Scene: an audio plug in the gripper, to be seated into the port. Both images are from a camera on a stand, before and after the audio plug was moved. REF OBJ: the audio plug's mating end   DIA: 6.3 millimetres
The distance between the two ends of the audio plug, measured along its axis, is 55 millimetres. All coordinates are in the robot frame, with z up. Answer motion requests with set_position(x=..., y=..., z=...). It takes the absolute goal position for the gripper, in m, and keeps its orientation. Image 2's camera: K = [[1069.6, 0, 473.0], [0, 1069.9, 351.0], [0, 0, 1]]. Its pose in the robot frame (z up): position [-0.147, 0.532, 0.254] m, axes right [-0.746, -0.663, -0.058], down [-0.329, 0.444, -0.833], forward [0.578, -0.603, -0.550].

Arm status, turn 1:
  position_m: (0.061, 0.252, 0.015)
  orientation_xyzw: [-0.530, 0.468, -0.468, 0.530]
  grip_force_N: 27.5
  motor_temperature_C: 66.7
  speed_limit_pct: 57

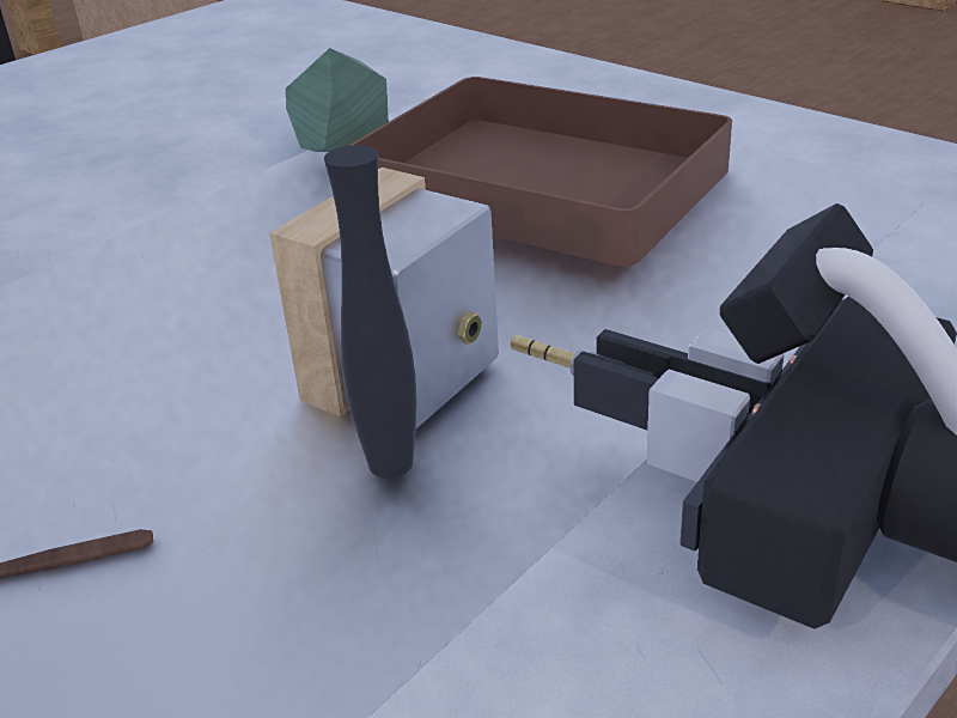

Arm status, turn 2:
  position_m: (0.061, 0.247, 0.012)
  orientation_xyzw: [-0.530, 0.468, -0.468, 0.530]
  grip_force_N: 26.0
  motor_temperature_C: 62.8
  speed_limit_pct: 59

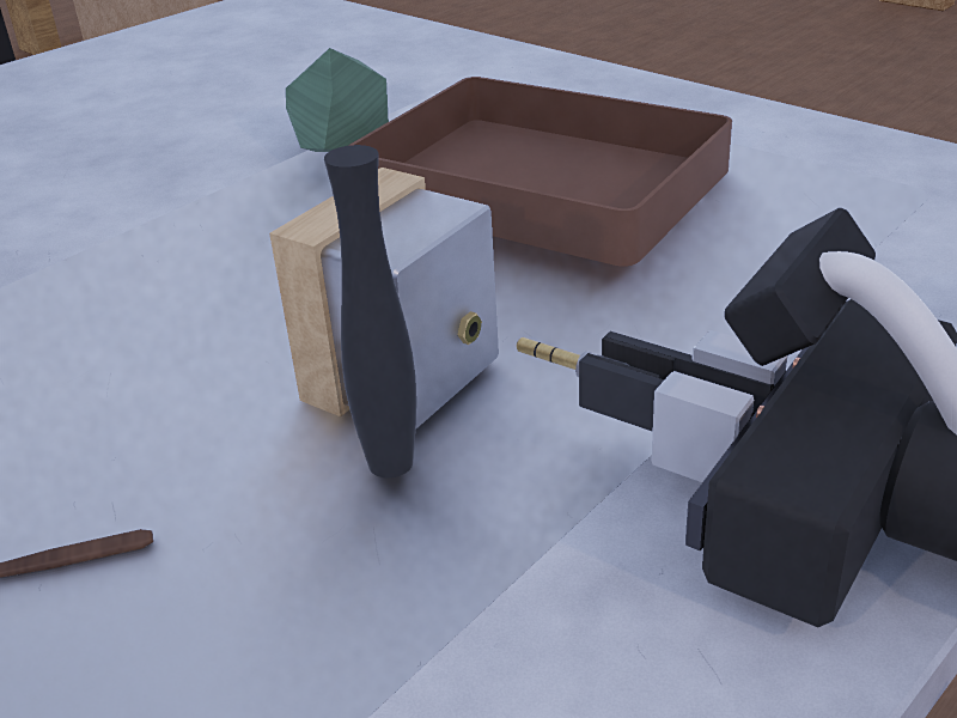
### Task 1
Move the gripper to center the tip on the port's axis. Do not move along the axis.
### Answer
set_position(x=0.061, y=0.247, z=0.012)
